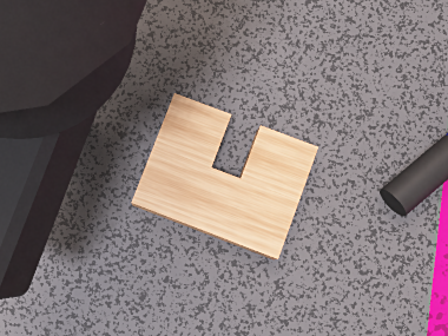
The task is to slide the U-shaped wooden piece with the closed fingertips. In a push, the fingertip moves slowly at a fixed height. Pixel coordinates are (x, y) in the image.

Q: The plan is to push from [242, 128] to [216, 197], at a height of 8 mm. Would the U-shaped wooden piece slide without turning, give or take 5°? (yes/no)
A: yes
